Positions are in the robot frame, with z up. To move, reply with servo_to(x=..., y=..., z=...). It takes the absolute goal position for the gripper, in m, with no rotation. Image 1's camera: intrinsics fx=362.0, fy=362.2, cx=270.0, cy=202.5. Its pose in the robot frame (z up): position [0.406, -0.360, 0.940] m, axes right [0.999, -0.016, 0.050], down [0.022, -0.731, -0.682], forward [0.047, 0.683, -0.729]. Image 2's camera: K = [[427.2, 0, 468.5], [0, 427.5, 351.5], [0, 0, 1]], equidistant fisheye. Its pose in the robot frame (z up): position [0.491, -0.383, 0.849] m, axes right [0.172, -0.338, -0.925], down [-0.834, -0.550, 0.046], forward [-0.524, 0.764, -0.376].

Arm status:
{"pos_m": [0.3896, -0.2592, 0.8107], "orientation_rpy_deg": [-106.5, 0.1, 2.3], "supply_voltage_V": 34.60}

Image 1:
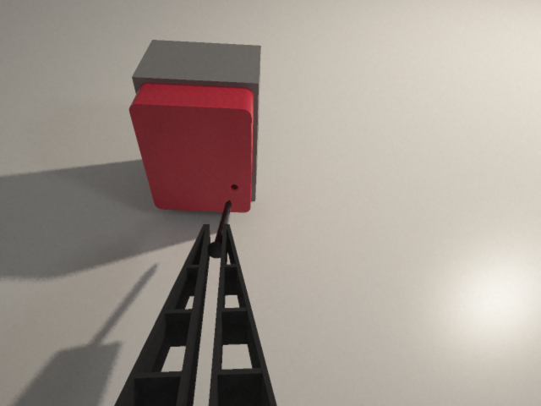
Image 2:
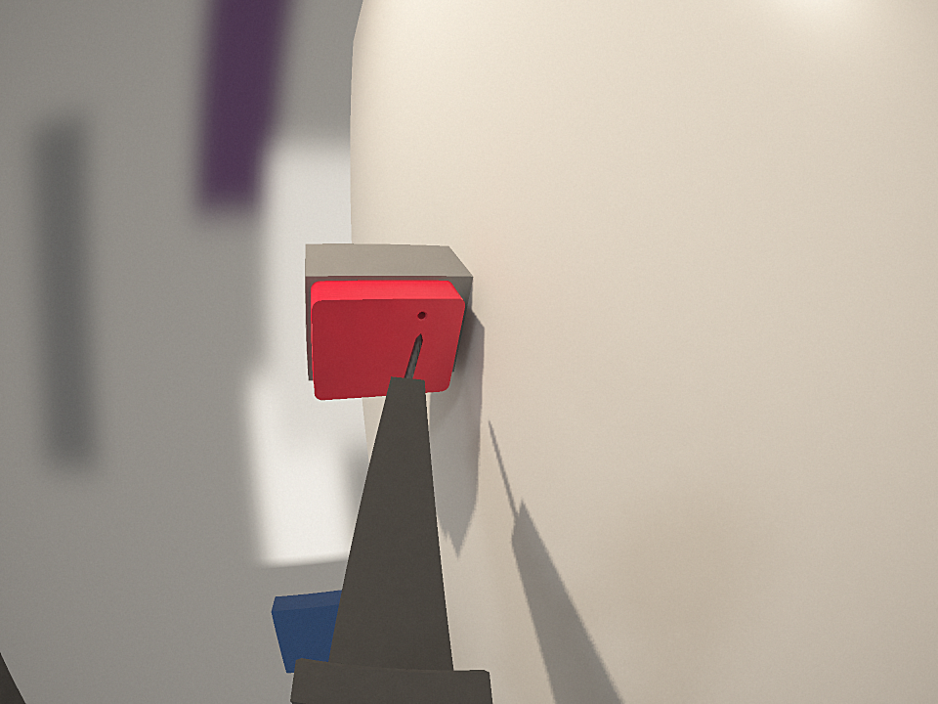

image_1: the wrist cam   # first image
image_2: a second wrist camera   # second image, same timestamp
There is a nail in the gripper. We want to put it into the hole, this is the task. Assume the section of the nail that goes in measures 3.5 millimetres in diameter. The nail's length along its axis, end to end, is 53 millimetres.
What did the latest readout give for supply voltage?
34.60 V
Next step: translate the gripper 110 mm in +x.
servo_to(x=0.4996, y=-0.2592, z=0.8107)
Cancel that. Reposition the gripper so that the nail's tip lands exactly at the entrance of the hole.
servo_to(x=0.3912, y=-0.2455, z=0.8068)
